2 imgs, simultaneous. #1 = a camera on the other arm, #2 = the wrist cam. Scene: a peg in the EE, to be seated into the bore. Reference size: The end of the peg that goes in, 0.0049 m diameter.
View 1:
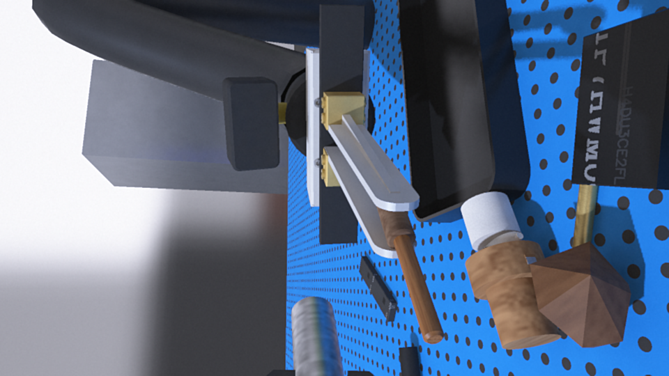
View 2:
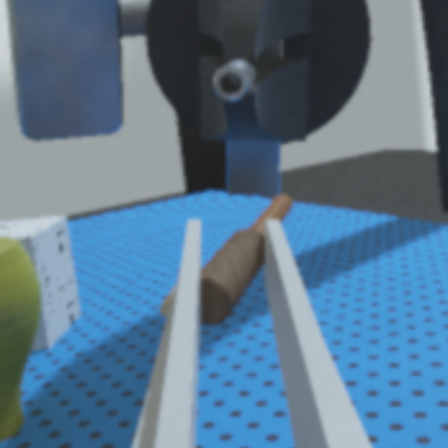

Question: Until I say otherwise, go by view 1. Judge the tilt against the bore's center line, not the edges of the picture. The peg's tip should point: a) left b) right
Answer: b
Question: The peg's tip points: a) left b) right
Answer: a
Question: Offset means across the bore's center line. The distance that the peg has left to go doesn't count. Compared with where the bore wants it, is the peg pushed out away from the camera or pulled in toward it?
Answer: Pushed out
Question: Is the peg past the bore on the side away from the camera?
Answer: Yes
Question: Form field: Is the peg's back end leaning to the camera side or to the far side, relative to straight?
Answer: The back end leans 10° to the camera side.
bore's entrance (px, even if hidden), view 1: [312, 311]
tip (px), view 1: [434, 339]
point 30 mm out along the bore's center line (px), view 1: [303, 230]
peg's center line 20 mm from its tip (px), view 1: [412, 272]
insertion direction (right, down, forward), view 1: [0.12, 0.46, -0.88]
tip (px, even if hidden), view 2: [283, 203]
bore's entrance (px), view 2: [230, 83]
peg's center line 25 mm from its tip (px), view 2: [257, 236]
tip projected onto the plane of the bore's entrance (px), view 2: [283, 200]
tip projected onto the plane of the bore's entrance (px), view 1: [438, 348]
